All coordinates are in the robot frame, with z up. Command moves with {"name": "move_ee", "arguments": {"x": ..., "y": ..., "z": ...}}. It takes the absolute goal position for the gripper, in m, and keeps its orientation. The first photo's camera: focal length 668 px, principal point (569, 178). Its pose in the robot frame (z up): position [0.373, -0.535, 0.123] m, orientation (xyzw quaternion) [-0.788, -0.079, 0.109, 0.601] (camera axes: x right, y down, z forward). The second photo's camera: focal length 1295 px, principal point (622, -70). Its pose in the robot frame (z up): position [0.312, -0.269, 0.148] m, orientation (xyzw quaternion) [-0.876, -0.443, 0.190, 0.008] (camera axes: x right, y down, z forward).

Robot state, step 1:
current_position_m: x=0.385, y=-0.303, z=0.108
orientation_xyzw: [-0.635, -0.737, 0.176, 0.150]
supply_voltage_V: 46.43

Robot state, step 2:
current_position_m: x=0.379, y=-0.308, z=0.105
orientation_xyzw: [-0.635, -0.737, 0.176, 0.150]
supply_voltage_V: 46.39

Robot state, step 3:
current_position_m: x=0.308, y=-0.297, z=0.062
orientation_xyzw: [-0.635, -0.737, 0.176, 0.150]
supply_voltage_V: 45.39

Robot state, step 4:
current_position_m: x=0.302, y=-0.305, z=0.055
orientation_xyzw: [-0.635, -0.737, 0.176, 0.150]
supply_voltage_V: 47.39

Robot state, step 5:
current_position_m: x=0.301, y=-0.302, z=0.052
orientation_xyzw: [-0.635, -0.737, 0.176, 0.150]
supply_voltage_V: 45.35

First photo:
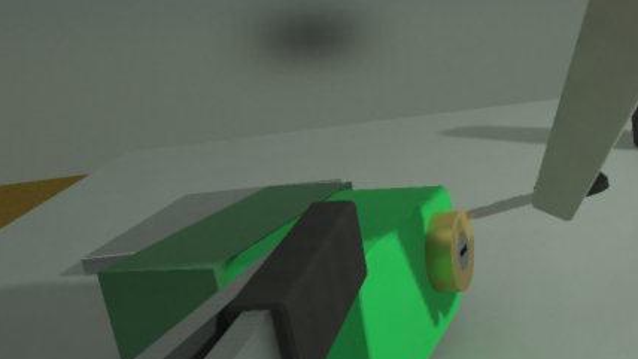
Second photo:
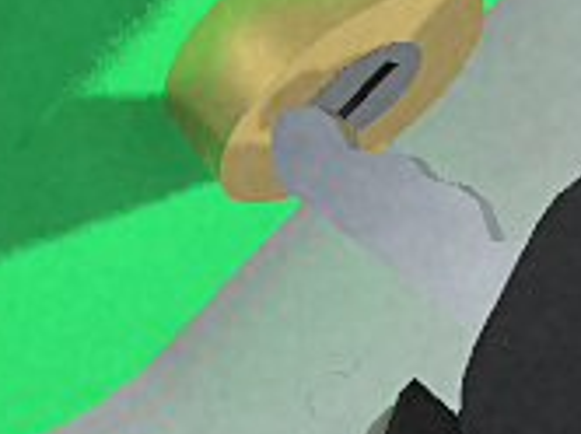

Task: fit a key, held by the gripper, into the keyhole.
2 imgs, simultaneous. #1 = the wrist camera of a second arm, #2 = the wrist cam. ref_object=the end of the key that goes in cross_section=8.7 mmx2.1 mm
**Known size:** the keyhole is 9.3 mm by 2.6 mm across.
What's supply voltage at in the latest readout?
45.35 V
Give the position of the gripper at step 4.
x=0.302, y=-0.305, z=0.055
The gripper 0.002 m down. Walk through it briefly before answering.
Now at x=0.301, y=-0.302, z=0.052
Move by x=0.000, y=0.000, z=-0.002
x: 0.301 + 0.000 = 0.301
y: -0.302 + 0.000 = -0.302
z: 0.052 - 0.002 = 0.050
So: {"name": "move_ee", "arguments": {"x": 0.301, "y": -0.302, "z": 0.050}}
